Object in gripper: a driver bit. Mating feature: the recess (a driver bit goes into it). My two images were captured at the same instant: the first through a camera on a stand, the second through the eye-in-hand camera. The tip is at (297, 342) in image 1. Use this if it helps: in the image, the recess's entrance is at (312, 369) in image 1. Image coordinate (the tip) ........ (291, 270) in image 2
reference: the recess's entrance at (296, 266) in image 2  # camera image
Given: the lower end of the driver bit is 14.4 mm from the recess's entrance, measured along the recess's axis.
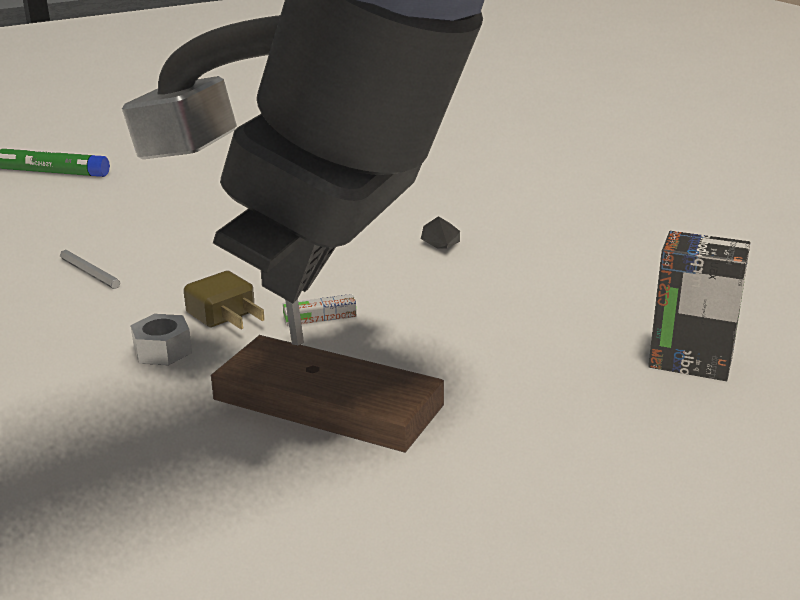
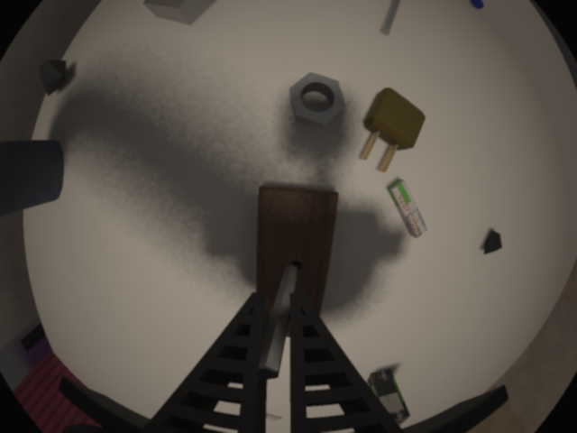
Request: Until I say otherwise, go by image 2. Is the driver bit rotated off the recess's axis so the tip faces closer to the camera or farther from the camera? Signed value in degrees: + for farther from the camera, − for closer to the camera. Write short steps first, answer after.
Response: If it were straight, the driver bit would be seen about 28° from end-on
It's seen about 28° from end-on
Its tail end leans 28 - 28 = 0°
So: 0

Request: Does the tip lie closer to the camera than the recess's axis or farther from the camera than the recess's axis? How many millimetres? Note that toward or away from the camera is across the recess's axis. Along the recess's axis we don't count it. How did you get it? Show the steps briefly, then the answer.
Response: Image 2: tip at (291, 270), recess at (296, 266)
Image 1: tip at (297, 342), recess at (312, 369)
Let g be the gap along the axis, d the offset away from image 2's camera, and s the offset to the right in image 2
s ≈ -2.4 mm
In image 2 it looks 1.7 mm out along the axis: 0.45 g + 0.89 d + 0.02 s = 1.7
In image 1 it looks 12.4 mm out along the axis: 0.85 g - 0.22 d + 0.47 s = 12.4
Solving: g = 14.5 mm, d = -5.4 mm
So: 5.4 mm closer

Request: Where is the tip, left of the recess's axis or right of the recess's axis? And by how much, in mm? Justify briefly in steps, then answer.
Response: Tip at (291, 270), recess at (296, 266)
Gap along the axis ≈ 14.4 mm
Pushed straight in, it lands at (291, 257)
Its miss has a component of 4.6 px left
Scale that way ≈ 1.9 px/mm
Offset = 4.6 / 1.9 = 2.4 mm
So: 2.4 mm left
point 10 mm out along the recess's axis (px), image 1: (311, 350)
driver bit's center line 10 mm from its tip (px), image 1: (295, 323)
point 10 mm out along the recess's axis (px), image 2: (296, 275)
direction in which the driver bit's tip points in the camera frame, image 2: [0.12, -0.21, 0.97]
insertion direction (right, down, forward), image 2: [0.01, -0.22, 0.97]
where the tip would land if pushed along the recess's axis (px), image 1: (299, 370)
